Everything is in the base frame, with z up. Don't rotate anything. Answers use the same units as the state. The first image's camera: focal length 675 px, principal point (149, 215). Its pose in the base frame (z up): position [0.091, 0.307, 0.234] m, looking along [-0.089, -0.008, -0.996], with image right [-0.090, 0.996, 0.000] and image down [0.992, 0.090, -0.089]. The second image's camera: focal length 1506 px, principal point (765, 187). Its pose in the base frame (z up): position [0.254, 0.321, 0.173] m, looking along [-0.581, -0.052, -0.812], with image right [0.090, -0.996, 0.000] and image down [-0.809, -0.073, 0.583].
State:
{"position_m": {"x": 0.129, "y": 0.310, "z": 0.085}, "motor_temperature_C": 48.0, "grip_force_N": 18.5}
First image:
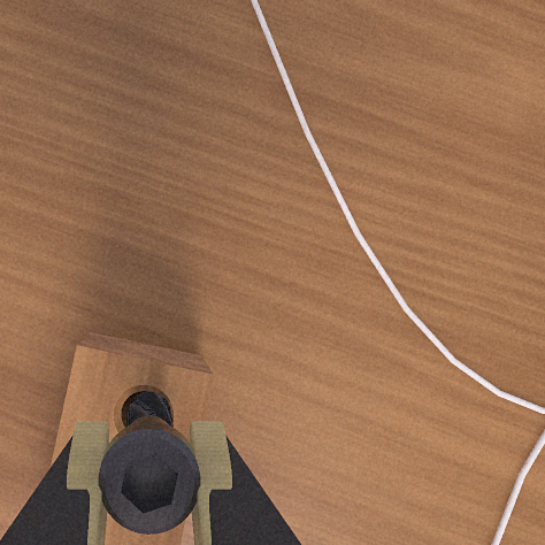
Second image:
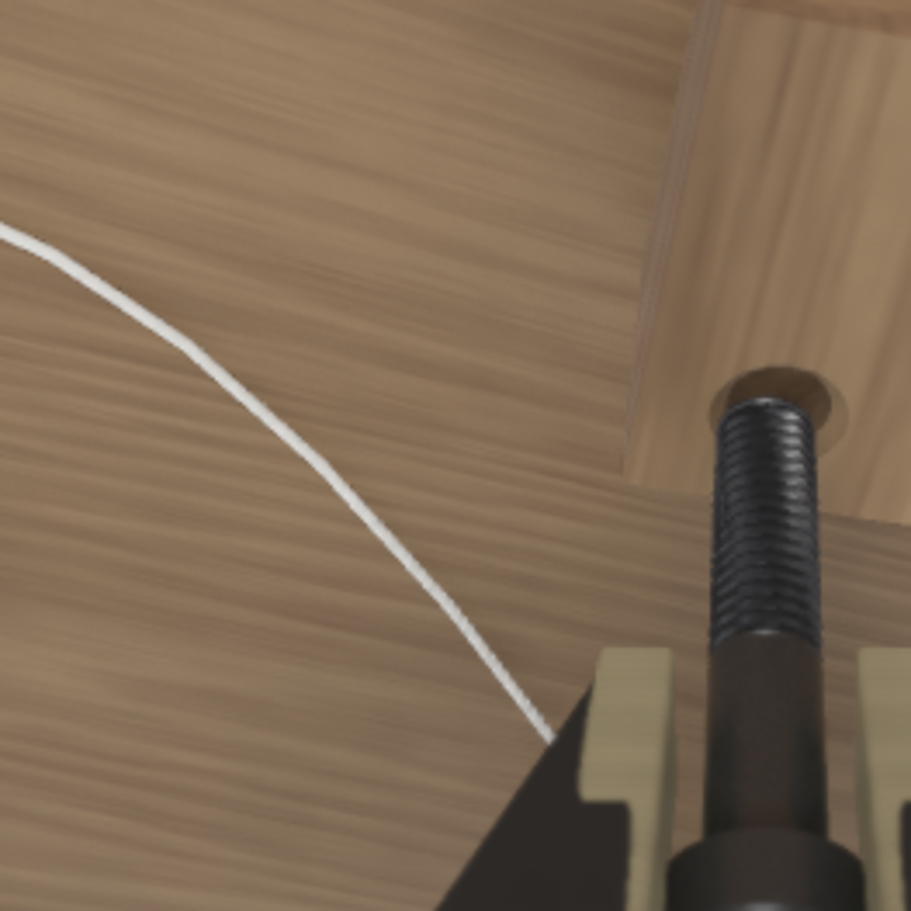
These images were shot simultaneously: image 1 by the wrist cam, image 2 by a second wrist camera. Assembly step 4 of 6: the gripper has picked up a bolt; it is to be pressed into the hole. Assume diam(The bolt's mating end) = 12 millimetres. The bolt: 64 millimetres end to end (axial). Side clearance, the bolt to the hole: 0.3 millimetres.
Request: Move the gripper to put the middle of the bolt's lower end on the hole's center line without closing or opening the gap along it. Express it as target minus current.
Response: {"x": 0.001, "y": -0.001, "z": 0.000}

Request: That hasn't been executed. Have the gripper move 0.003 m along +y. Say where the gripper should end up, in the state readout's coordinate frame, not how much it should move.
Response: {"x": 0.129, "y": 0.313, "z": 0.085}
